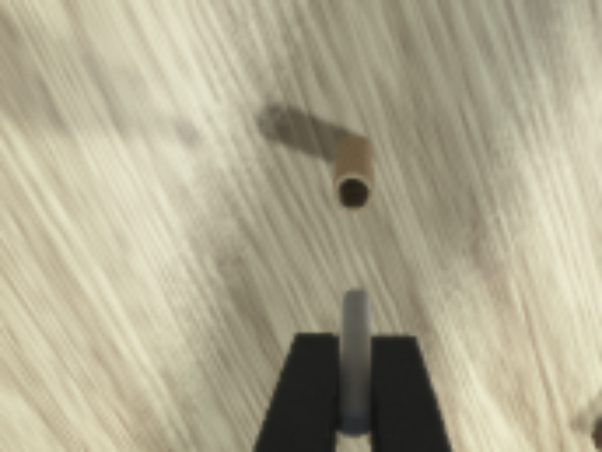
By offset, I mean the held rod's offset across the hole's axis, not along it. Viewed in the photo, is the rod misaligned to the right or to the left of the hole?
Right
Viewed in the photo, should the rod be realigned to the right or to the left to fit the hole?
Left
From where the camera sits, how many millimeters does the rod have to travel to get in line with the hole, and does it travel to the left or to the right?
1.6 mm, to the left
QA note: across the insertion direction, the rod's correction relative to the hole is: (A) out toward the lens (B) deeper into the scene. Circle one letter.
A
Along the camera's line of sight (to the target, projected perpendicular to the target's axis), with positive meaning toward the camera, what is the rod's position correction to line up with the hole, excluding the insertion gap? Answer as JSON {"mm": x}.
{"mm": 12.7}
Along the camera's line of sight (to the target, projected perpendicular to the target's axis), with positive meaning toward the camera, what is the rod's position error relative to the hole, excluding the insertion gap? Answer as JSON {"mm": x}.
{"mm": -12.7}
